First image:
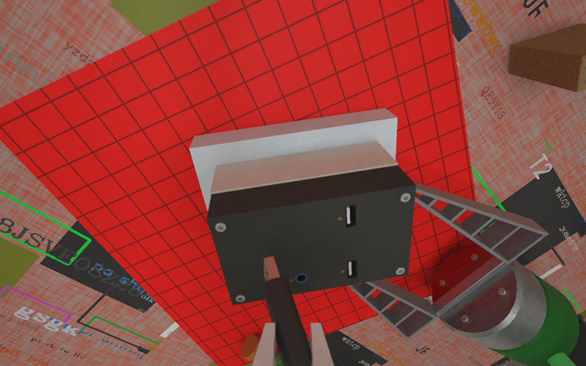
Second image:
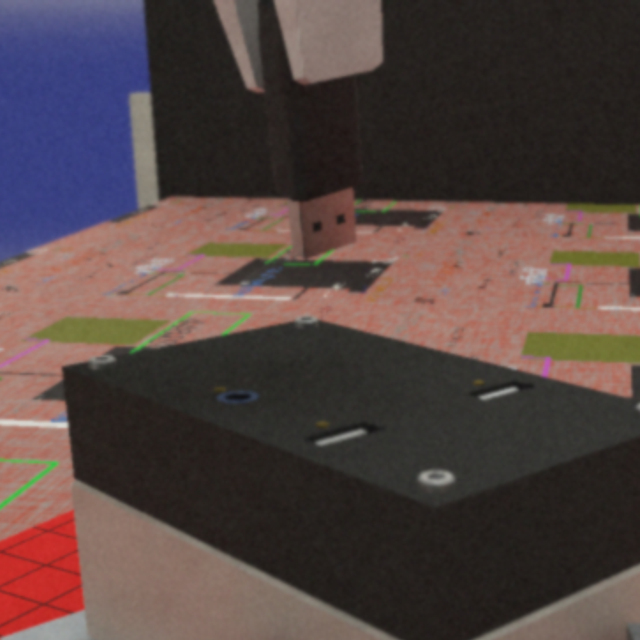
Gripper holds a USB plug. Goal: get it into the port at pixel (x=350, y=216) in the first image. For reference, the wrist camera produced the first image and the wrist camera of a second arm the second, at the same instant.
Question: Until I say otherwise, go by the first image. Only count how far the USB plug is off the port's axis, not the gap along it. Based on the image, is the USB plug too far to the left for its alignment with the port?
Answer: Yes

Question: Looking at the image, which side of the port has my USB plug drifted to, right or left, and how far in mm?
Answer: Left, 42.9 mm

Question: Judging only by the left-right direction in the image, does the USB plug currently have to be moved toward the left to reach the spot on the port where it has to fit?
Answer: No

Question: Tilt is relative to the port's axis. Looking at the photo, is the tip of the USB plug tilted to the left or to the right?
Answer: To the left.

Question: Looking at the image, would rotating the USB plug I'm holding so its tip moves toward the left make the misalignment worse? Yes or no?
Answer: Yes

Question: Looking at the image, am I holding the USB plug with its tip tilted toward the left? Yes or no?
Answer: Yes

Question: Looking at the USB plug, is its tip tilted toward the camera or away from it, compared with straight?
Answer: toward

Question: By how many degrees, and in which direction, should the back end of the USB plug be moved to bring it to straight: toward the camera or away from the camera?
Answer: 13.0°, toward the camera

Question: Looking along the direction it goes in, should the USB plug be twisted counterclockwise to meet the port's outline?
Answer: Yes.
